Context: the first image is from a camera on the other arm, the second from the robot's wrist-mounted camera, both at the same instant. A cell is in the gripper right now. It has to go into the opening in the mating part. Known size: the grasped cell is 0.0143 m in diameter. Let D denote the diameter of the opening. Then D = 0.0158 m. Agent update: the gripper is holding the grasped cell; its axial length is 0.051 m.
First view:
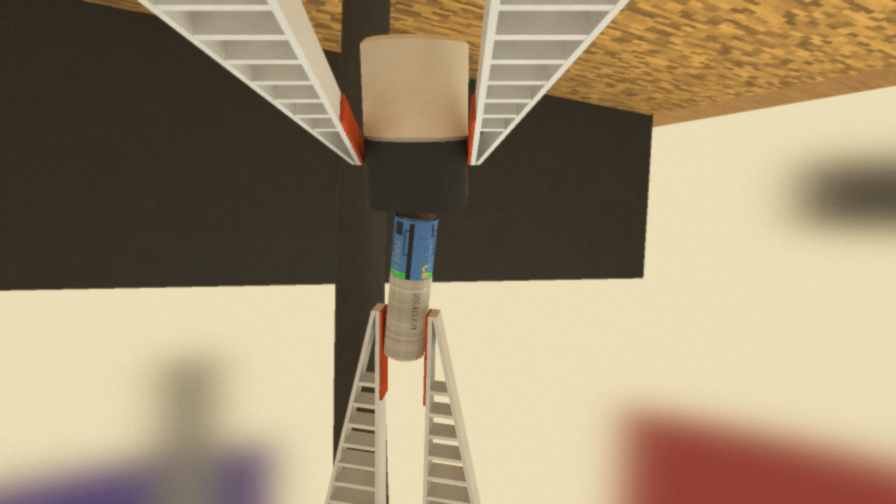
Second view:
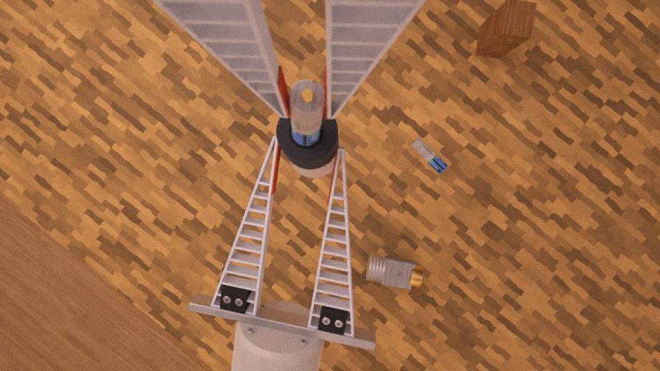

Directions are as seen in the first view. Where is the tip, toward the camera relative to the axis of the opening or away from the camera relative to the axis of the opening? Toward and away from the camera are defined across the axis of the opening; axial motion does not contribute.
Toward

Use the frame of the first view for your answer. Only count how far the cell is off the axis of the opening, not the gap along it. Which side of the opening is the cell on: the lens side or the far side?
the lens side

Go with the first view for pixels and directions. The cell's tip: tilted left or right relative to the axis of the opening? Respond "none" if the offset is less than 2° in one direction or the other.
Right

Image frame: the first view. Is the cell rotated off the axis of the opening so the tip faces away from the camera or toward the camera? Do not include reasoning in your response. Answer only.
Toward

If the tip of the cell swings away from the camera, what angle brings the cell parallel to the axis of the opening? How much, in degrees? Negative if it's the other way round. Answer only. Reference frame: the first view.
2

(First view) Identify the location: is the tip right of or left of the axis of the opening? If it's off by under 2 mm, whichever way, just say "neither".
neither
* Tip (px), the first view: (416, 215)
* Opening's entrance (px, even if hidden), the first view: (417, 203)
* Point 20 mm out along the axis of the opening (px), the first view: (418, 262)
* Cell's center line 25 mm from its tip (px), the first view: (410, 286)
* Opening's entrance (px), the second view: (307, 131)
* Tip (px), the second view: (305, 132)
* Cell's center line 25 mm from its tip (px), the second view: (306, 116)
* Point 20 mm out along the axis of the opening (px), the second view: (302, 119)
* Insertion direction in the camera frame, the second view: [0.03, 0.16, 0.99]
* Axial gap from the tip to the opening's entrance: 3.4 mm
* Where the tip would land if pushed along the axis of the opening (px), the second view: (306, 134)
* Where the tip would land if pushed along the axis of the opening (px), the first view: (416, 204)
